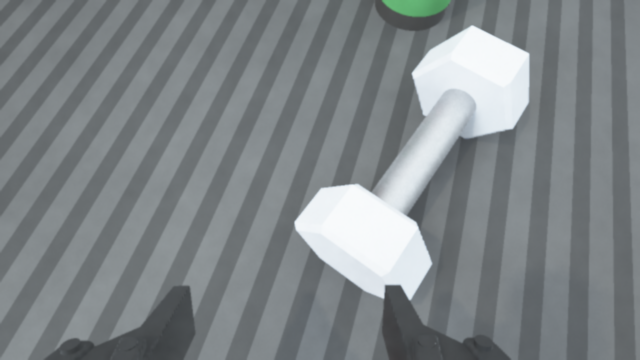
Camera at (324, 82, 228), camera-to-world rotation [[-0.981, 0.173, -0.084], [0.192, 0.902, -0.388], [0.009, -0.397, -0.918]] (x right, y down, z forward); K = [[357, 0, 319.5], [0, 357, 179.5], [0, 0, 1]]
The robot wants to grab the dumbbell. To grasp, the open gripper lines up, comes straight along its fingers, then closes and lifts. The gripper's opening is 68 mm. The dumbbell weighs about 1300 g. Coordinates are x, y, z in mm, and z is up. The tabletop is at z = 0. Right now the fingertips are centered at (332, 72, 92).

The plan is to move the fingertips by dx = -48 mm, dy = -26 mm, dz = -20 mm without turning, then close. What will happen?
The fingers miss it, and close on air.

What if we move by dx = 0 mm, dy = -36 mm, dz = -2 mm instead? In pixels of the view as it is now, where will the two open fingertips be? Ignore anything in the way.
(189, 216) and (359, 215)

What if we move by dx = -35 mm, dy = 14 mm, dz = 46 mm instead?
(286, 330) and (578, 328)

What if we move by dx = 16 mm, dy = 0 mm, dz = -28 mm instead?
(175, 322) and (335, 321)

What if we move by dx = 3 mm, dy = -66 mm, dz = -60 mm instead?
(213, 198) and (330, 198)

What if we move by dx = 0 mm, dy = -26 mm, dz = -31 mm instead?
(211, 257) and (357, 256)

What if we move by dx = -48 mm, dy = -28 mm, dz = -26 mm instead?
(312, 231) and (457, 230)

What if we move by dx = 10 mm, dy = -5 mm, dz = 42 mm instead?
(99, 289) and (369, 287)
